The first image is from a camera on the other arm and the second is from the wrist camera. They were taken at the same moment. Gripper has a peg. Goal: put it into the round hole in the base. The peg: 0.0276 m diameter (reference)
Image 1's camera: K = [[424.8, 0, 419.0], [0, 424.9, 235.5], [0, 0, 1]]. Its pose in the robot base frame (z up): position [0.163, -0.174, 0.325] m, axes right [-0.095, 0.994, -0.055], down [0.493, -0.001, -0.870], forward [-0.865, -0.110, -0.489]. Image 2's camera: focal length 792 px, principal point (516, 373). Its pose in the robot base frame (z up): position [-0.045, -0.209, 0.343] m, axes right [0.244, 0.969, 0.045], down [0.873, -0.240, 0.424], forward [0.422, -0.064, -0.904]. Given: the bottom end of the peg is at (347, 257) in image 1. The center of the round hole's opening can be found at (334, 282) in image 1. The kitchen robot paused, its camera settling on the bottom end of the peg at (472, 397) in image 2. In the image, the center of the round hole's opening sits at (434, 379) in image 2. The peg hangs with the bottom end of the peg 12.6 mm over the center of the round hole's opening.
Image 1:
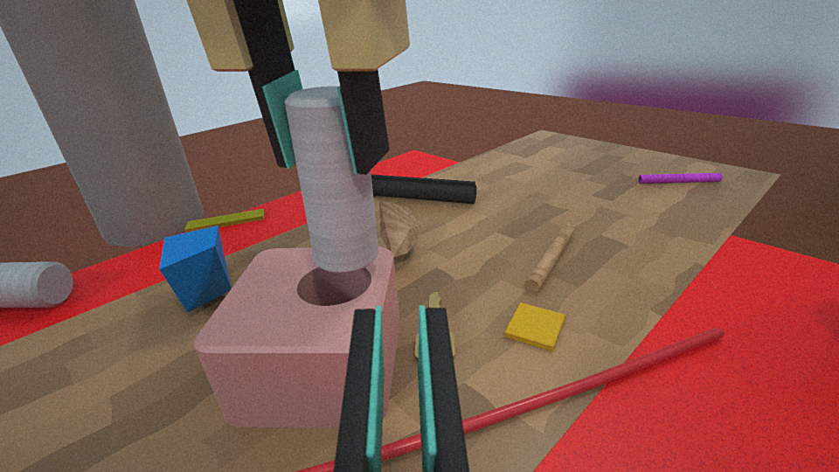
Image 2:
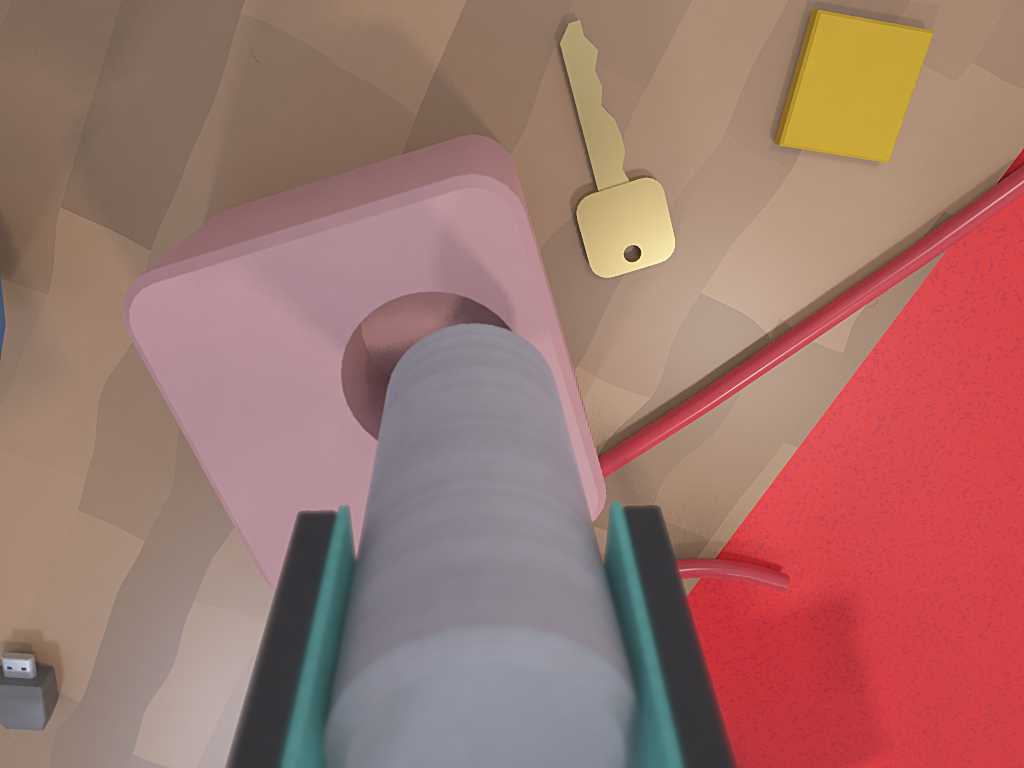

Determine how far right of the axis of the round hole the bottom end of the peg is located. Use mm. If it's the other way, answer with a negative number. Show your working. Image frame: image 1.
Tip at (347, 257), round hole at (334, 282)
Gap along the axis ≈ 12.6 mm
Pushed straight in, it lands at (351, 281)
Its miss has a component of 16.3 px right
Scale that way ≈ 2.27 px/mm
Offset = 16.3 / 2.27 = 7.2 mm
Answer: 7.2
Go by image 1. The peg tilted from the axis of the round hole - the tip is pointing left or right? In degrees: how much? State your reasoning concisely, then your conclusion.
Tip at (347, 257)
50 mm back along its center line: (331, 145)
If it were straight, that would be at (328, 145)
The difference has a component of 2.4 px right
At about 2.7 px/mm, that's 2.4 / 2.7 = 0.9 mm
Its back end leans asin(0.9 / 50) = 1° that way, so its tip points left
Answer: 1 degree left
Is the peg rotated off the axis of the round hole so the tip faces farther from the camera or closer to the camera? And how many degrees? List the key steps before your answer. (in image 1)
If it were straight, the peg would be seen about 59° from end-on
It's seen about 58° from end-on
Its back end leans 59 - 58 = 1° closer to the camera, so its tip points farther from the camera
Answer: 1 degree farther
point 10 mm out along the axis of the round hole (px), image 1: (331, 263)
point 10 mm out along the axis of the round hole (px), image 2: (431, 405)
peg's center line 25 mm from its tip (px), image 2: (475, 481)
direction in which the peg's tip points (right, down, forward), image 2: [-0.07, -0.42, 0.90]
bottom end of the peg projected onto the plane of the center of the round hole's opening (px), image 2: (473, 365)
